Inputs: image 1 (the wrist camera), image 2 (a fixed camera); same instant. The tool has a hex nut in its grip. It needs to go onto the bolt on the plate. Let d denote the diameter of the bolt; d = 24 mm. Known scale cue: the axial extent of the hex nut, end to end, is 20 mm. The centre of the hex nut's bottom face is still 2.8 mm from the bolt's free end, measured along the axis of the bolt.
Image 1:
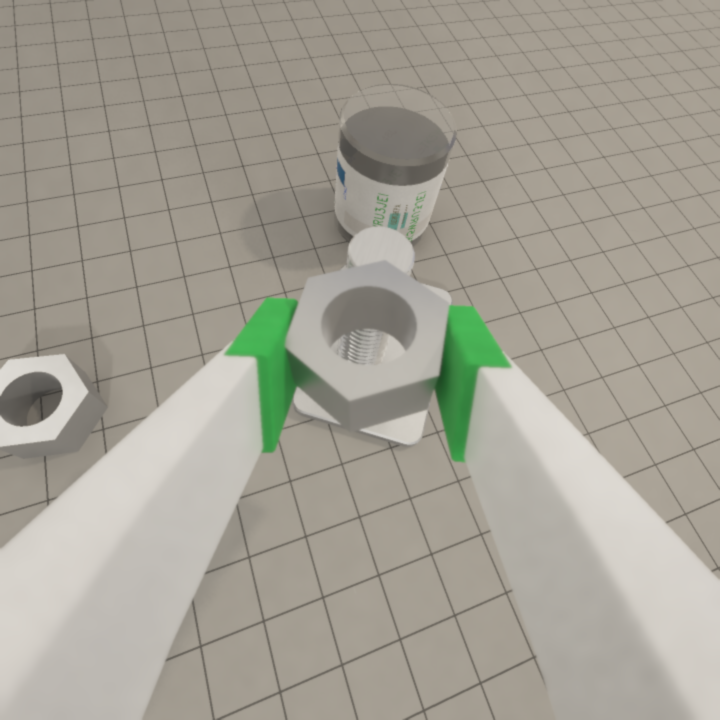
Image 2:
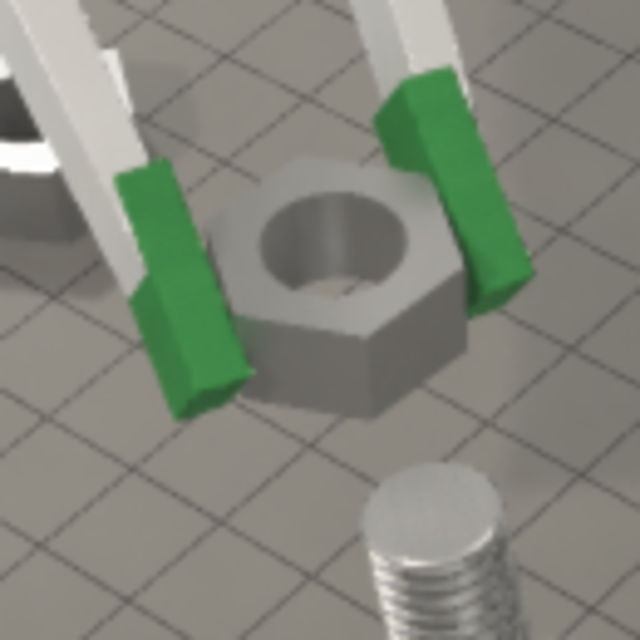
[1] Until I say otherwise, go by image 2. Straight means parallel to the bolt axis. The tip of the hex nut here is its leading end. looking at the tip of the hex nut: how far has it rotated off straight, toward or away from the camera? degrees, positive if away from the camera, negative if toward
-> +3°

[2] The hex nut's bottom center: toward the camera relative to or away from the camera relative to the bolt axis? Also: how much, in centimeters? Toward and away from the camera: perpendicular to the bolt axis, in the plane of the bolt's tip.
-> Away, 4.36 cm

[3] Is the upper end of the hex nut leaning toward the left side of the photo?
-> No

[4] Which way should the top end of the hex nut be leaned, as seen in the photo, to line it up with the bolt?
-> Left

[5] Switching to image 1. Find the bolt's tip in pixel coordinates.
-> (381, 251)

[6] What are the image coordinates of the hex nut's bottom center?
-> (367, 363)

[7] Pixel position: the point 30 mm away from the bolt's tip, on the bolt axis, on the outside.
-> (396, 182)

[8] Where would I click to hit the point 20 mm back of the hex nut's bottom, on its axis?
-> (368, 324)

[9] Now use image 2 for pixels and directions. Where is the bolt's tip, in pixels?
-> (431, 511)

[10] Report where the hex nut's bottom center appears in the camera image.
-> (339, 329)

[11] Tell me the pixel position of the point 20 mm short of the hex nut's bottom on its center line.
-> (333, 245)

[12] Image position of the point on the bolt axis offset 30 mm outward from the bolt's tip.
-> (402, 380)

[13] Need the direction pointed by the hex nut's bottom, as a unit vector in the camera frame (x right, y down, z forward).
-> [-0.03, 0.70, 0.71]

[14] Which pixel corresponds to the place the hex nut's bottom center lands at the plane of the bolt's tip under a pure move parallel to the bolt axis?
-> (342, 341)

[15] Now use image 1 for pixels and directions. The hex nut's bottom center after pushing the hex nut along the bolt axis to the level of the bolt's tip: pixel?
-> (366, 367)
